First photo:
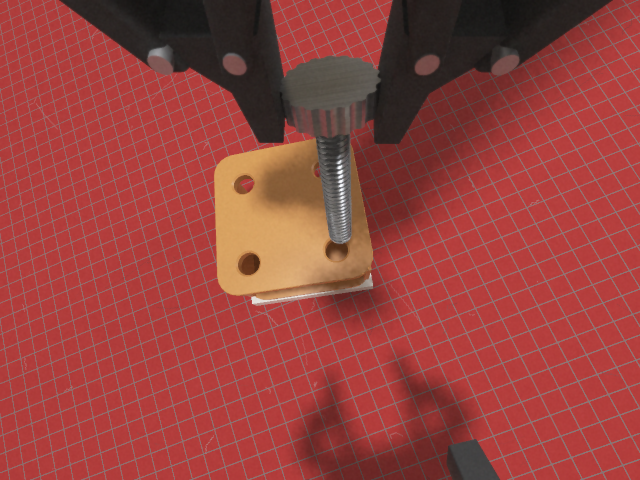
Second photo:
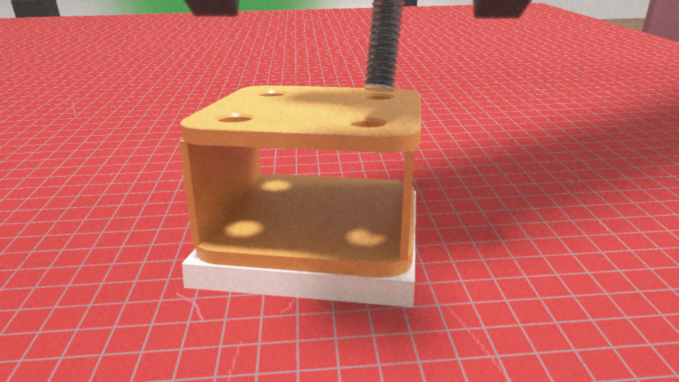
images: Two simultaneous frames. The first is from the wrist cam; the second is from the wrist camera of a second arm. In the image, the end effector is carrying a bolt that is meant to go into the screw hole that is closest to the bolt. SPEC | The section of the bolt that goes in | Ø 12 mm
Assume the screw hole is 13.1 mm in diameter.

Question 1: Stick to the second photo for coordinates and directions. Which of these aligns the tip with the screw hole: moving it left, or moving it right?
Left

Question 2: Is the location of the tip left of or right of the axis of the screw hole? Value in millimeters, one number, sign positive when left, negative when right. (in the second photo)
-3.9

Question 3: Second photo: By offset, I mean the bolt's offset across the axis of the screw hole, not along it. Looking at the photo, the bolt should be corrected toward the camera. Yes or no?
Yes

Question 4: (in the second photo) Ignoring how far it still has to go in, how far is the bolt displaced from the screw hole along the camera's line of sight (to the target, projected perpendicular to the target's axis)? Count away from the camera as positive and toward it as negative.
+4.2 mm

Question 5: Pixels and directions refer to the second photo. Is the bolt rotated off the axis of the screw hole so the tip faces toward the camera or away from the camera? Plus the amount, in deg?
17° toward

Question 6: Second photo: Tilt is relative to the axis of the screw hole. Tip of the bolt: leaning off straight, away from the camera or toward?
Toward

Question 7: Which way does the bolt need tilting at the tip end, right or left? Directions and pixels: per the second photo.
Right

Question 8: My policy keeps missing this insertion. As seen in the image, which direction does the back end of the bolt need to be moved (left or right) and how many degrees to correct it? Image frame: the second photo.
Left, 5 degrees

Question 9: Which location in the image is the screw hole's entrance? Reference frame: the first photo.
(336, 249)

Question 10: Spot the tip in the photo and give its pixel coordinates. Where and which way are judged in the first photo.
(340, 234)

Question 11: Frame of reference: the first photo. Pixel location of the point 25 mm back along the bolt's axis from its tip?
(337, 203)

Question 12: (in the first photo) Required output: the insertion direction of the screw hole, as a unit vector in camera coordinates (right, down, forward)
[0.13, 0.26, 0.96]

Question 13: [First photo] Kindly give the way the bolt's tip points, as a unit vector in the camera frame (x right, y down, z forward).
[0.10, 0.54, 0.84]

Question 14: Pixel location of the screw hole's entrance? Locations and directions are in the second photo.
(367, 122)

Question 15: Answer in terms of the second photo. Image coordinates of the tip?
(379, 89)

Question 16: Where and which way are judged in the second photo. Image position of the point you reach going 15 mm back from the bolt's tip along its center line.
(383, 48)

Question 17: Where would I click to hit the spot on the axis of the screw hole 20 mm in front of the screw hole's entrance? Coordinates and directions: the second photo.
(368, 66)

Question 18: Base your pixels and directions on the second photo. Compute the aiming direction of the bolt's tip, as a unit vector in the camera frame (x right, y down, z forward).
[-0.10, 0.99, 0.09]

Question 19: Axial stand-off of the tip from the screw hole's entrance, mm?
11.2 mm

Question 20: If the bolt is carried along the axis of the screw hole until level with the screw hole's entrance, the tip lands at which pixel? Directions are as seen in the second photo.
(378, 119)

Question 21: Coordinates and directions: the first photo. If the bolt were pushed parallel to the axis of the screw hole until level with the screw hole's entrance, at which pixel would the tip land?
(341, 240)
